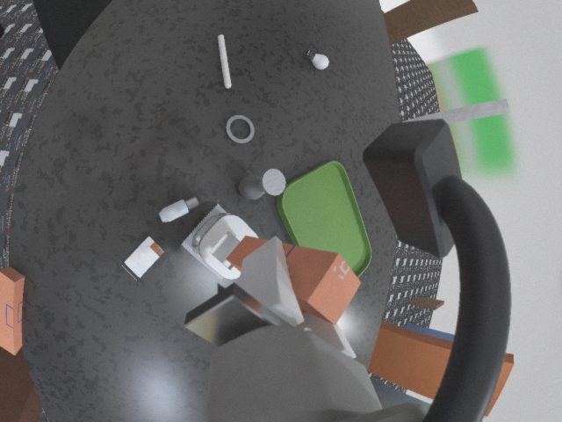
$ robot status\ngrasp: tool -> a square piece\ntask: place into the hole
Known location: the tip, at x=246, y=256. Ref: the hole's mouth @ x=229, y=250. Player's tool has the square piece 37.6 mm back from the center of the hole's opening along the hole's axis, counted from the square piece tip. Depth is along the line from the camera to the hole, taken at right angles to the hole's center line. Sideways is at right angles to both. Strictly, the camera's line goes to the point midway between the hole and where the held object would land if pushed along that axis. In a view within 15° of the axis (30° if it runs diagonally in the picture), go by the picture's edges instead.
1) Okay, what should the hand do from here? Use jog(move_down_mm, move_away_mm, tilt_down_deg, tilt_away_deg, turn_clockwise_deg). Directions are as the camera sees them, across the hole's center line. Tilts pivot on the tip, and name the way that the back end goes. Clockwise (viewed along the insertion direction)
jog(0.6, -0.2, 0, 0, 0)

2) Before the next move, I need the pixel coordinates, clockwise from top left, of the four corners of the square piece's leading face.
x=245, y=235, x=265, y=254, x=247, y=277, x=225, y=259

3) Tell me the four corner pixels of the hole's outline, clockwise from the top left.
x=228, y=230, x=247, y=248, x=230, y=269, x=210, y=252

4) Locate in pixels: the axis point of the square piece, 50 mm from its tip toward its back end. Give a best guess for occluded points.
x=281, y=271

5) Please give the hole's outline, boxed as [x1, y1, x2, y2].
[210, 230, 247, 269]

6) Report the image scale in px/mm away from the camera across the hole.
1.0

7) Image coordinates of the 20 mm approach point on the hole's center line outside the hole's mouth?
x=237, y=254

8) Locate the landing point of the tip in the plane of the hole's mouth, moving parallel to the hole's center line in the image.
x=229, y=250
